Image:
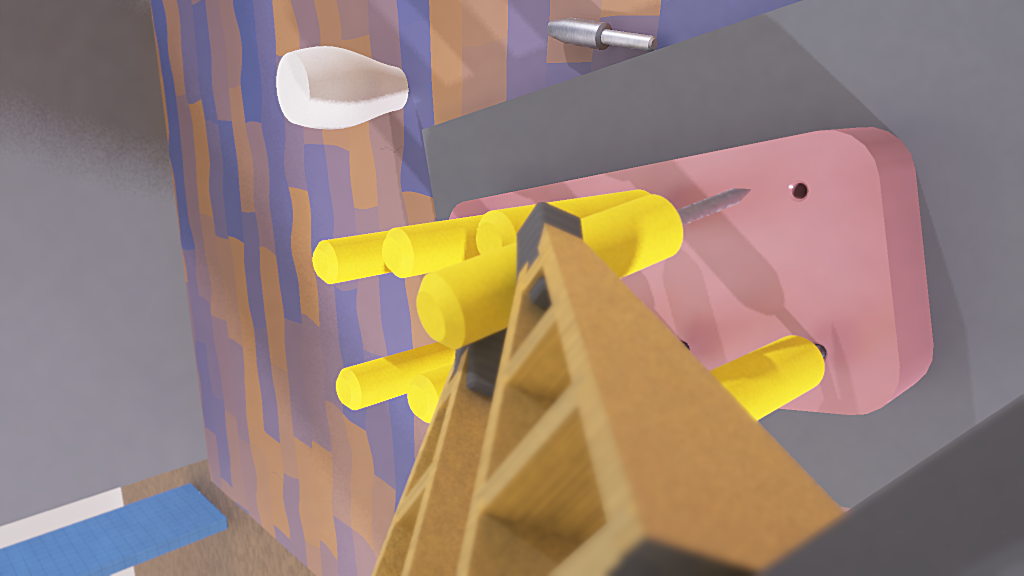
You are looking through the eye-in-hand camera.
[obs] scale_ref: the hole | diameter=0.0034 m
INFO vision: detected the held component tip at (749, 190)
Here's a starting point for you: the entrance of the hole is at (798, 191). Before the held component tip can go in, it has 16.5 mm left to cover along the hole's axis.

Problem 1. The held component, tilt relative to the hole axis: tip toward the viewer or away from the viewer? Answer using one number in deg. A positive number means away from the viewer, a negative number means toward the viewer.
-9

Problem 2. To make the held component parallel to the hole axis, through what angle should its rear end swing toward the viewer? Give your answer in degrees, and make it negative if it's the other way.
+9

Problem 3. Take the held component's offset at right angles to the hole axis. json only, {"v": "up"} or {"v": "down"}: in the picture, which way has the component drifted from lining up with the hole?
{"v": "up"}

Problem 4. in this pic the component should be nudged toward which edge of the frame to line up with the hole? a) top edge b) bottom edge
b

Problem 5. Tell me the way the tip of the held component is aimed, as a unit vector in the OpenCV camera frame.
[0.79, -0.32, 0.53]

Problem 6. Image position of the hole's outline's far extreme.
(790, 192)

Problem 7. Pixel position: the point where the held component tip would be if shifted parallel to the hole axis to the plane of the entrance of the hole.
(790, 183)

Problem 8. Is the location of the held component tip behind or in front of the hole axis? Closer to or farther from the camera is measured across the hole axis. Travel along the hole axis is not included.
Behind

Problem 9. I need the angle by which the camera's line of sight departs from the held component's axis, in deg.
39°

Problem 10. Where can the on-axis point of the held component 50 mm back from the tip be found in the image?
(555, 266)

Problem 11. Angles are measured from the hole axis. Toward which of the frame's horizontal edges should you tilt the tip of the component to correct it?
Toward the bottom edge

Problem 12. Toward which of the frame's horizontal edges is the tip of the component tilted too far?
Toward the top edge

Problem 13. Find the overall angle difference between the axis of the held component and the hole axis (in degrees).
12°
